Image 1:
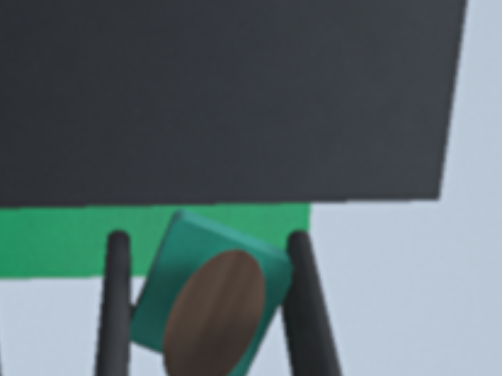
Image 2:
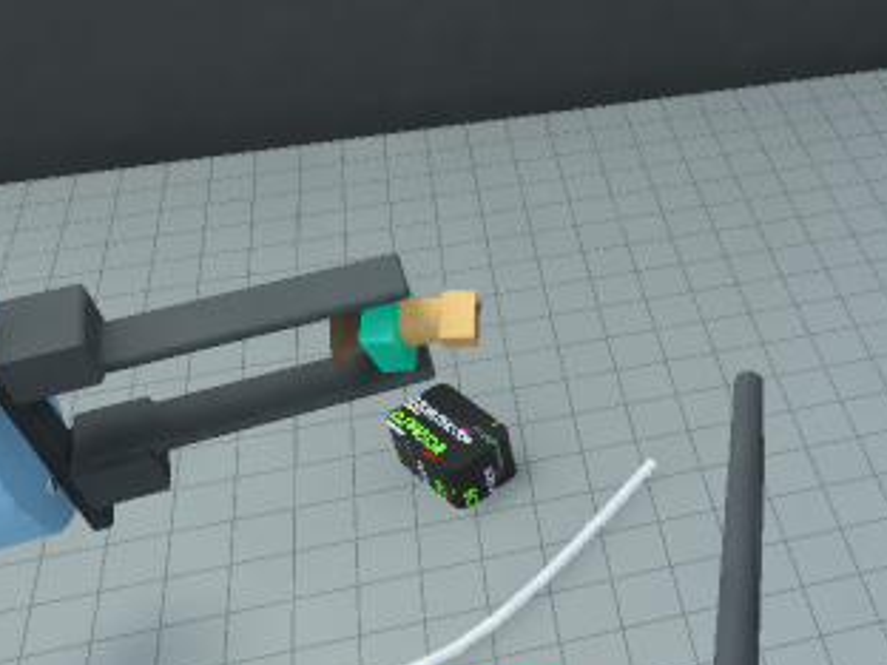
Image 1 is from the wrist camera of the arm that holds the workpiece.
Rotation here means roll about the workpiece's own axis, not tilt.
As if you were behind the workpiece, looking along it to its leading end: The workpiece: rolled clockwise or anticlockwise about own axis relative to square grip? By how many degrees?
23° clockwise

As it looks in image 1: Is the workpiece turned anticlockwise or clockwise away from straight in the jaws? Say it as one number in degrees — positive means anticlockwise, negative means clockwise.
-23
